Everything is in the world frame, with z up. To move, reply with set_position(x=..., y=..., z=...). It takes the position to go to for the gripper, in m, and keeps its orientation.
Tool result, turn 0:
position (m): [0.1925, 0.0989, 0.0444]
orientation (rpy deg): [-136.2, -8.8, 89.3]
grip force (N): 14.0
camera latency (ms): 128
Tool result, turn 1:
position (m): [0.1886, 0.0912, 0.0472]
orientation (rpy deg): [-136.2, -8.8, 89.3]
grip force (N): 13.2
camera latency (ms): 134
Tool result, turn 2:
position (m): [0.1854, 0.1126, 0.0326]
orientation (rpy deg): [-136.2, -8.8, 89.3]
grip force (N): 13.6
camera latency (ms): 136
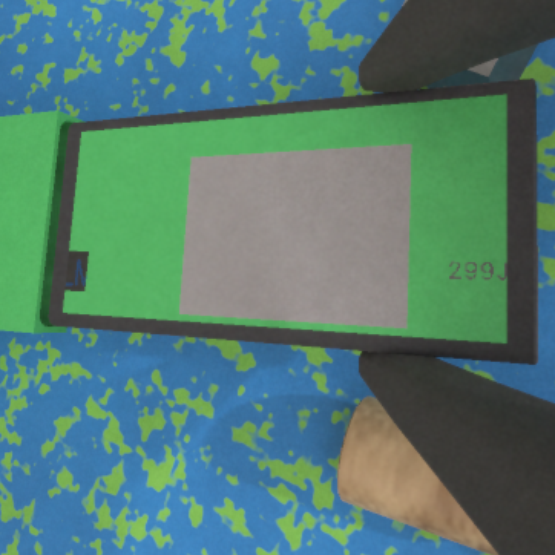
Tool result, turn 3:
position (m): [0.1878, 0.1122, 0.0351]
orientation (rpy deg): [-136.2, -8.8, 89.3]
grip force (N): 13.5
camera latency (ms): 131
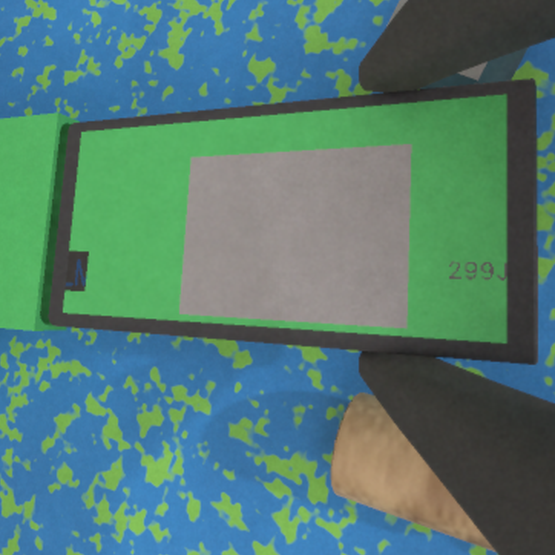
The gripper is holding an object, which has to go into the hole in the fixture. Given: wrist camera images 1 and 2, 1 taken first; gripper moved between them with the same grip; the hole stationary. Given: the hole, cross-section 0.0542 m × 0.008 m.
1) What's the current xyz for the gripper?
[0.1878, 0.1122, 0.0351]
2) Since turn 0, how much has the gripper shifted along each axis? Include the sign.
[-0.0047, 0.0133, -0.0093]
